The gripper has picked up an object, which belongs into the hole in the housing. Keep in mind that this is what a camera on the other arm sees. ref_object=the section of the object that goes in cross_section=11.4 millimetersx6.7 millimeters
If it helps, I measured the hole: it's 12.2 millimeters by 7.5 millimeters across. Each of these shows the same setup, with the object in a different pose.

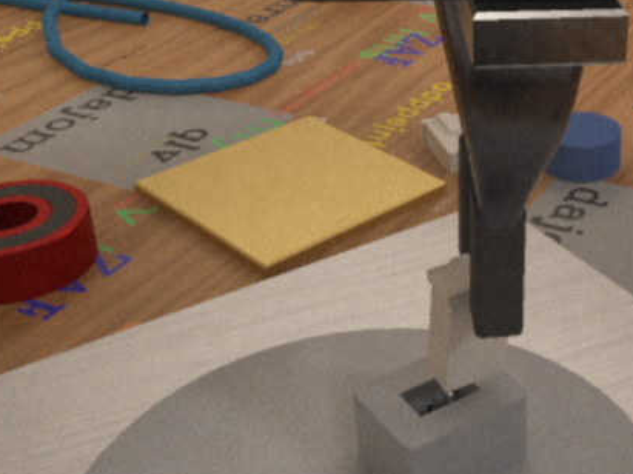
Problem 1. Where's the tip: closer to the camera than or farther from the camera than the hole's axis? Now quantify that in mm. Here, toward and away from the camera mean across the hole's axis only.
1.1 mm farther
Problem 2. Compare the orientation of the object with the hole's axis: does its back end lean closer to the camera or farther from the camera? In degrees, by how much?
8.1° closer
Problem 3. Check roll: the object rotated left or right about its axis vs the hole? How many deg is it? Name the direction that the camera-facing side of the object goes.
4.5° left
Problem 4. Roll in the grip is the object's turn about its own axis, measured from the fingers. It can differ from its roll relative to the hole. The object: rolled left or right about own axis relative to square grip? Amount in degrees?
23.7° right
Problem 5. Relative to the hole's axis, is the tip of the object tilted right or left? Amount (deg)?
4.3° left
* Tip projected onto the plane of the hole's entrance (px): [466, 386]

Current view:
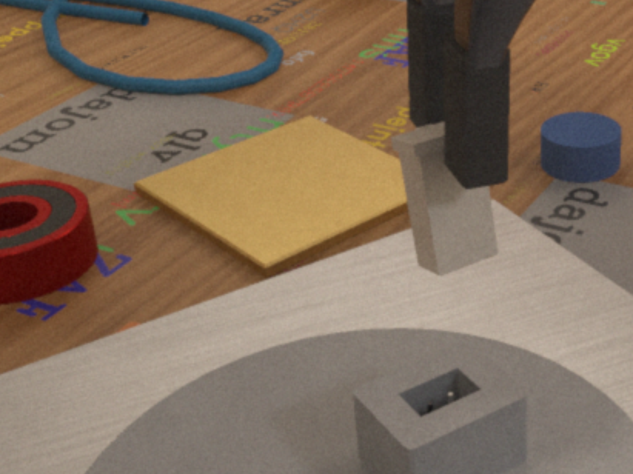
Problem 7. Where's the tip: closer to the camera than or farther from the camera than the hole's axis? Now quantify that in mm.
2.5 mm farther
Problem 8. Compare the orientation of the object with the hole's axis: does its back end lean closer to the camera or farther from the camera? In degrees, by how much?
11.1° farther
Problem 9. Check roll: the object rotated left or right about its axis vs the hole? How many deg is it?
0.6° left
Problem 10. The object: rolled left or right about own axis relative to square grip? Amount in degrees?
13.4° right
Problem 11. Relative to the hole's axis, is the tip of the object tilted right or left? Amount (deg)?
6.4° right
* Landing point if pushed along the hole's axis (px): [463, 381]

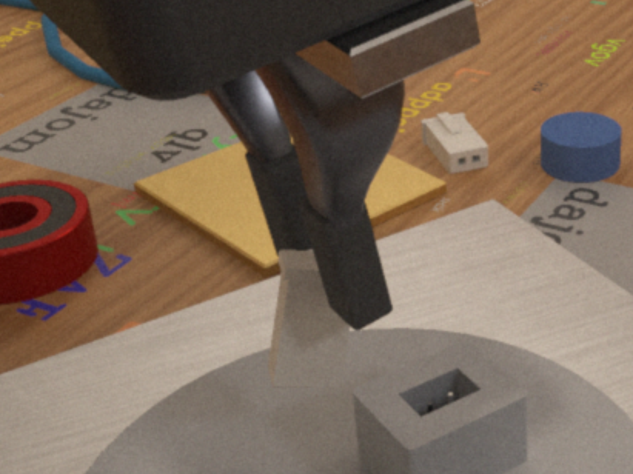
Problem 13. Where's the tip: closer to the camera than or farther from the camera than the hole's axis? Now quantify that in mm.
5.6 mm farther
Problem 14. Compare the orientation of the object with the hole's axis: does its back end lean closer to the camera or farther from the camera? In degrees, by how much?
7.5° farther
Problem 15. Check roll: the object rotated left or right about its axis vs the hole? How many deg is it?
17.9° left
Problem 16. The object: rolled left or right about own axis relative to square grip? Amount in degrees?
17.9° left
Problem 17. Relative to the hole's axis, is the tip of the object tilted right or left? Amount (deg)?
13.0° left
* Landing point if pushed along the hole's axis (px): [304, 386]

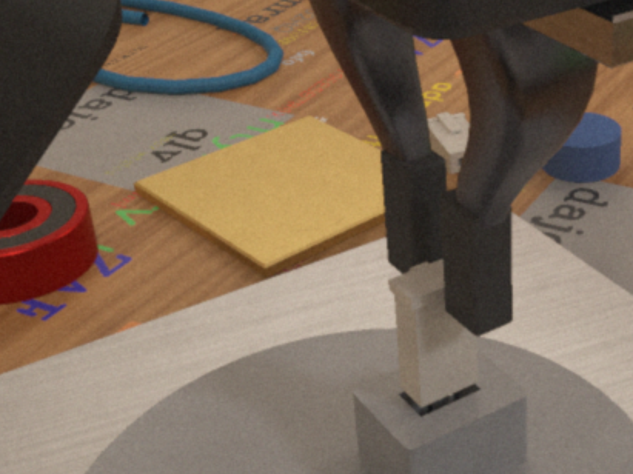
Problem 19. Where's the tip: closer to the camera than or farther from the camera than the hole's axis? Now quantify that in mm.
0.0 mm
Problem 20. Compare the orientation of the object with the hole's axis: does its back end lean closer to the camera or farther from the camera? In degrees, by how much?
0.0°
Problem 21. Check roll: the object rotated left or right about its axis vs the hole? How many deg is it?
0.0°
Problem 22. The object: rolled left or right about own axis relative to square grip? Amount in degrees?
0.0°
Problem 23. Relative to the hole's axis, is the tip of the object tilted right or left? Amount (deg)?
0.0°
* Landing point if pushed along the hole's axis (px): [439, 391]

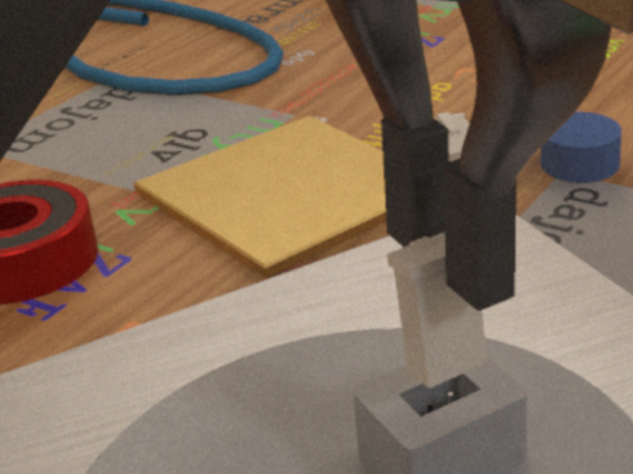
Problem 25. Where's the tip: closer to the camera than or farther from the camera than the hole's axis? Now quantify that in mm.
3.7 mm closer
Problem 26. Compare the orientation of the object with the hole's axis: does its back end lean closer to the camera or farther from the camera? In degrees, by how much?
5.3° farther
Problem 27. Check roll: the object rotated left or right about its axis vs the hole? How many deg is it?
0.0°
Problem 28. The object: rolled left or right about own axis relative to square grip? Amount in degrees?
0.0°
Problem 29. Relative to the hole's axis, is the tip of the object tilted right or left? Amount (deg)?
3.6° right
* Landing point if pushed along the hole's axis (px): [449, 405]

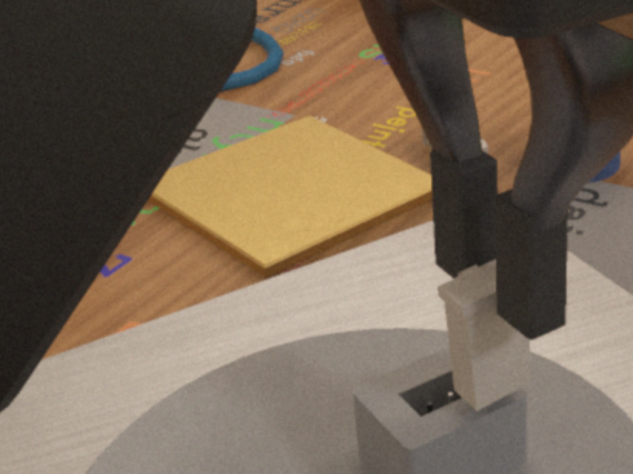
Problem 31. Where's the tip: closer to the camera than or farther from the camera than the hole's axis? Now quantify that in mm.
2.3 mm closer
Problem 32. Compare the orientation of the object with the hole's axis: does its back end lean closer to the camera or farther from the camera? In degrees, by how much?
2.7° closer
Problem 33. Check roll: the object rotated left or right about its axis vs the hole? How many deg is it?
0.0°
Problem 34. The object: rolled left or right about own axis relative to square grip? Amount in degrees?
0.0°
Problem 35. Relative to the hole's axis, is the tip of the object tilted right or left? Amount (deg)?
3.3° right
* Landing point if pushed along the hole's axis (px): [493, 398]

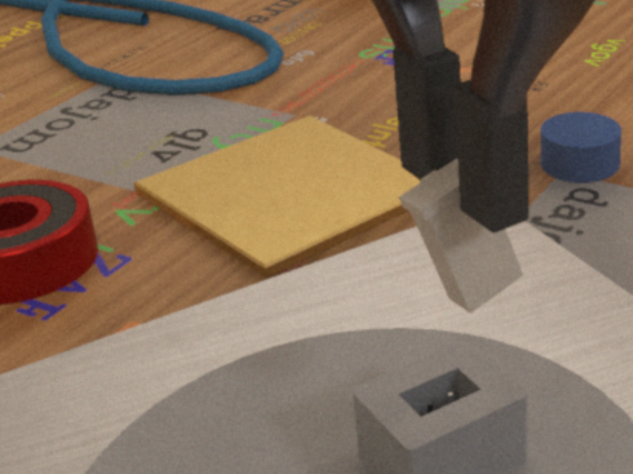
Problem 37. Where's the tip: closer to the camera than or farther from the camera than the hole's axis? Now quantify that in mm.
5.1 mm farther
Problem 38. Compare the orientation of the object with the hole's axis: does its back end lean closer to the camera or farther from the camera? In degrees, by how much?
3.0° closer
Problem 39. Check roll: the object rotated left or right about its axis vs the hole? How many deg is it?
0.0°
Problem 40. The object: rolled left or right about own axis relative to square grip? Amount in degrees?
1.0° right
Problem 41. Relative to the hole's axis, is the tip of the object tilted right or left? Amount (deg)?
17.4° right
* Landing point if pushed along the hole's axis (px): [488, 370]

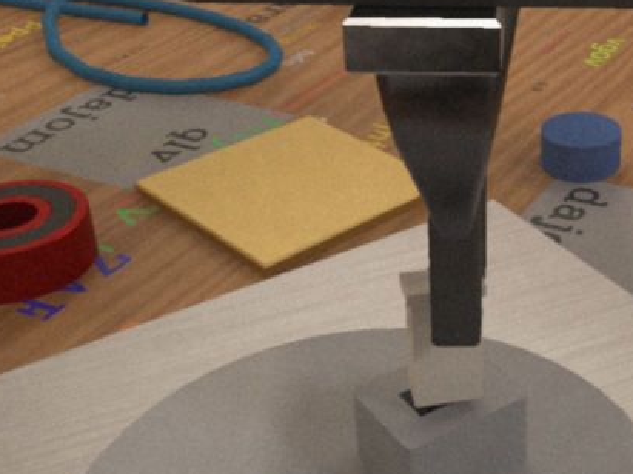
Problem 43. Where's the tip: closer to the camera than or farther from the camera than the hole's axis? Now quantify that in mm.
2.0 mm closer
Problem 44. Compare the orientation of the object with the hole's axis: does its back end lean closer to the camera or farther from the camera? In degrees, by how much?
1.9° farther
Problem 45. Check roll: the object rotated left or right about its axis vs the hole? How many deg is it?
21.5° left
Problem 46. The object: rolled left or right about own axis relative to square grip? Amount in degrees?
15.4° right
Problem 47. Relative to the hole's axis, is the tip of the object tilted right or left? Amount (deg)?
0.8° left
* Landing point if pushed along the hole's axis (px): [445, 398]
